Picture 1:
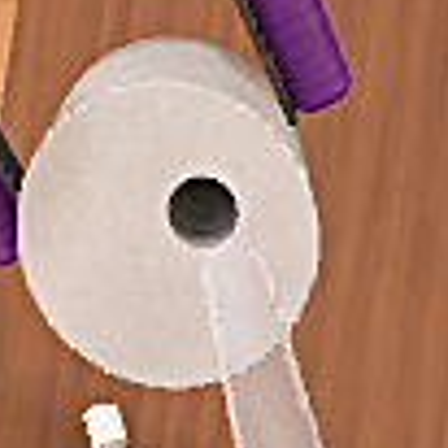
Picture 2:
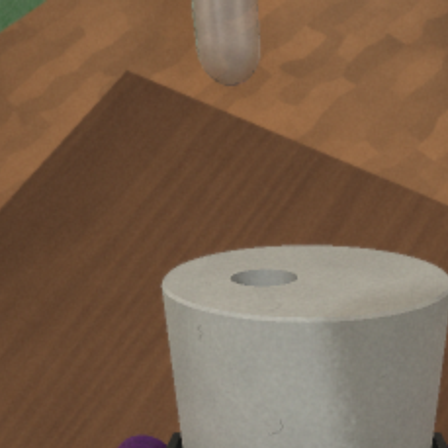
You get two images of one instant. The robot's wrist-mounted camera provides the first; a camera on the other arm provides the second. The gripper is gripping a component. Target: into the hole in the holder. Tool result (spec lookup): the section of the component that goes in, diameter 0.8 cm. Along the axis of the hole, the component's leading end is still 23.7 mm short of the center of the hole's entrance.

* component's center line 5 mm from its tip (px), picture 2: (227, 37)
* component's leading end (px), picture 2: (231, 85)
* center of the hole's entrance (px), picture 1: (203, 212)
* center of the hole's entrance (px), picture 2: (264, 277)
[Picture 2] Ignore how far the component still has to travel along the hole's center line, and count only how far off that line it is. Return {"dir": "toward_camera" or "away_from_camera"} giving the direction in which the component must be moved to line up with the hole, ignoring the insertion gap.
{"dir": "toward_camera"}
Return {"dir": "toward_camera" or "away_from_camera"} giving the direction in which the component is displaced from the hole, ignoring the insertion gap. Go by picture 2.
{"dir": "away_from_camera"}
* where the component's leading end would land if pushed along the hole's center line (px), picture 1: (231, 216)
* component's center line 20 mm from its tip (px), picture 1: (247, 324)
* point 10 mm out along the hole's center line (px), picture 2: (261, 203)
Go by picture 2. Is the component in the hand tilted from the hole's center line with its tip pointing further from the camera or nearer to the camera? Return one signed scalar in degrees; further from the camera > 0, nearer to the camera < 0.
-5
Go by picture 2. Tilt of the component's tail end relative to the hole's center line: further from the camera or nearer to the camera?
further
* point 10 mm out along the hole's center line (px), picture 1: (202, 231)
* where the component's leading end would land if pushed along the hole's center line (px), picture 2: (242, 273)
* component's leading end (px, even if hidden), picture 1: (232, 263)
